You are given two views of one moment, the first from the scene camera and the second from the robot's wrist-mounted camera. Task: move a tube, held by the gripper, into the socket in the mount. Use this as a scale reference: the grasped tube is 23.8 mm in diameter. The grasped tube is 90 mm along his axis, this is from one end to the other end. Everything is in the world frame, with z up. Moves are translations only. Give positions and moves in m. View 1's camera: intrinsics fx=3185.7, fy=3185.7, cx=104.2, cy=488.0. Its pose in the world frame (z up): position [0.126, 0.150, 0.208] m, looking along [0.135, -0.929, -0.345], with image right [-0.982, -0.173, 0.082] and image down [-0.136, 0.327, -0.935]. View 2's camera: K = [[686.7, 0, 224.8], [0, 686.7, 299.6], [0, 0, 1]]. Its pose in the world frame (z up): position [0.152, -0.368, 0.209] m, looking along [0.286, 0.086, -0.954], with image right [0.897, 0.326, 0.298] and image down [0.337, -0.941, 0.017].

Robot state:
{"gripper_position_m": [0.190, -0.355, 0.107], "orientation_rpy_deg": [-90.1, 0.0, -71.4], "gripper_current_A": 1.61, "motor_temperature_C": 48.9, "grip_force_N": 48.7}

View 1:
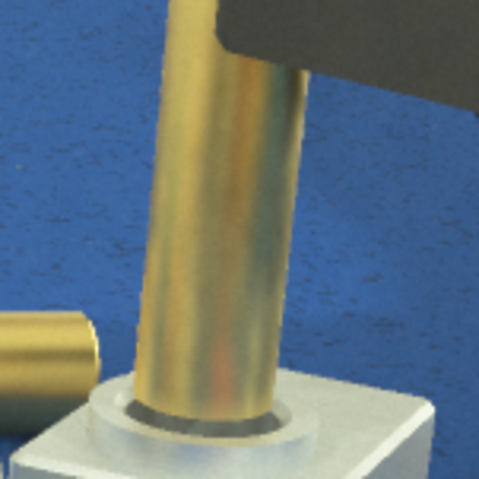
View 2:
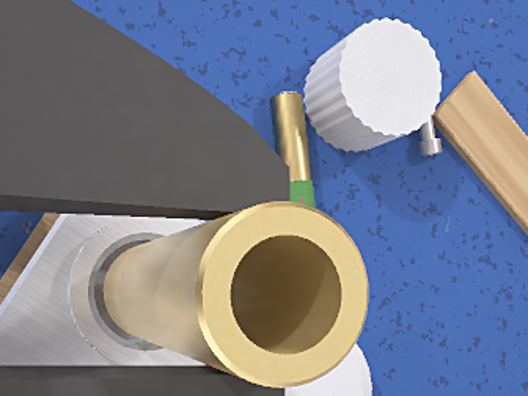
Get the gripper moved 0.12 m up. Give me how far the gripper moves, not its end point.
[0.000, 0.000, 0.120]
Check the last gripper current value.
1.61 A
